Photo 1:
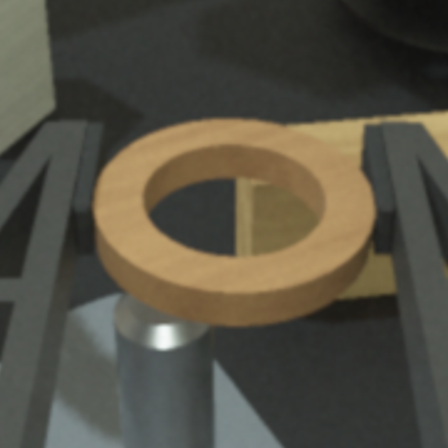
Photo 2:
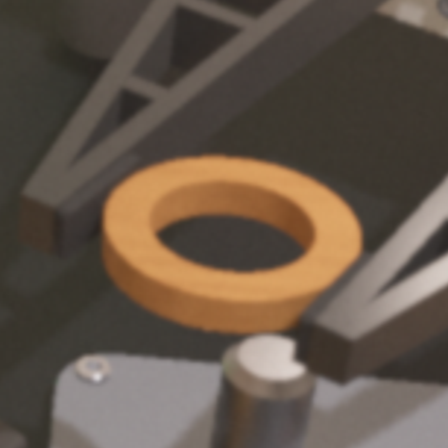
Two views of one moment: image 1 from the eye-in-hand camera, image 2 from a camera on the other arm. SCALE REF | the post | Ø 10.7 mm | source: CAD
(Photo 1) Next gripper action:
Shift the held object 7.3 mm to the left. Then guide it straight on.

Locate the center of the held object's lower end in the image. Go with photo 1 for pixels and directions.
[233, 231]

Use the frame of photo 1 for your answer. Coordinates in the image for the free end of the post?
[163, 300]

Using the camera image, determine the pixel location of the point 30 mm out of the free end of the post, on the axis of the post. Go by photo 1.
[154, 54]

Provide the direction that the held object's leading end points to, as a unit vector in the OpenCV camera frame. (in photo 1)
[-0.03, 0.83, 0.56]

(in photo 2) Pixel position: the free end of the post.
[272, 357]

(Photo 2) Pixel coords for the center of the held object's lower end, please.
[228, 258]

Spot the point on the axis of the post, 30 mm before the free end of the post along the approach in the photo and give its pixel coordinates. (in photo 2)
[315, 119]

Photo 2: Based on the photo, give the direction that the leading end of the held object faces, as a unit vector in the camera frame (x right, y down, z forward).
[-0.06, 0.78, 0.63]

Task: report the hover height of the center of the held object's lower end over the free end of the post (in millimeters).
9.7

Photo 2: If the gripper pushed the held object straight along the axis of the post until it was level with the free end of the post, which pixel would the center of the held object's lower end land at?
[217, 330]

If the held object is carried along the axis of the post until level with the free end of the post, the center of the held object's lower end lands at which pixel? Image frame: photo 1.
[232, 303]
